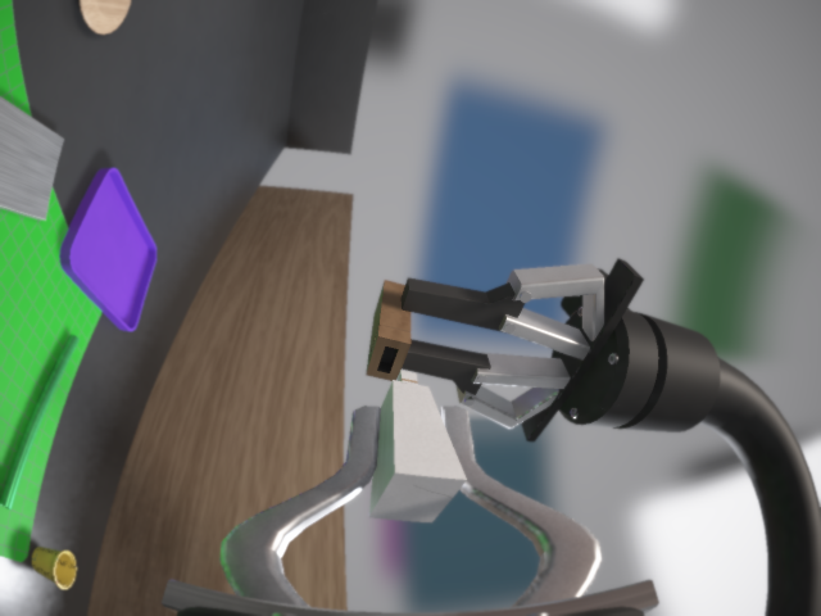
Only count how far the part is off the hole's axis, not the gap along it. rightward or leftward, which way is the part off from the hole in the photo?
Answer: rightward
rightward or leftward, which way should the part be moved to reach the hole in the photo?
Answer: leftward
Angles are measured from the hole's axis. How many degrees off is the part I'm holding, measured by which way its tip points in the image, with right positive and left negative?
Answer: -5°
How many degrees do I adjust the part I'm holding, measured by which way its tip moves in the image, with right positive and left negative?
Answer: 5°
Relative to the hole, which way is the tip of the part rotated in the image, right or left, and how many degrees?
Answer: Left, 5 degrees
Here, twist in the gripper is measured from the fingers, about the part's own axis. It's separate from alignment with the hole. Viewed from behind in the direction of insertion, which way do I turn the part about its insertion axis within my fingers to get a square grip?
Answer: Anticlockwise
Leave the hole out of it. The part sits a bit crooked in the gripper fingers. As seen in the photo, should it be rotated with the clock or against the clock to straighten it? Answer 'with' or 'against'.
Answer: against
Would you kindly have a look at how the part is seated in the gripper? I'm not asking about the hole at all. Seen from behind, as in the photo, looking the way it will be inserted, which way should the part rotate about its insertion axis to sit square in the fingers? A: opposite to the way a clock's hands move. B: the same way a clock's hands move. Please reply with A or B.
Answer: A
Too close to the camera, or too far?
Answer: Too close.
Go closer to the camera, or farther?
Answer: Farther.
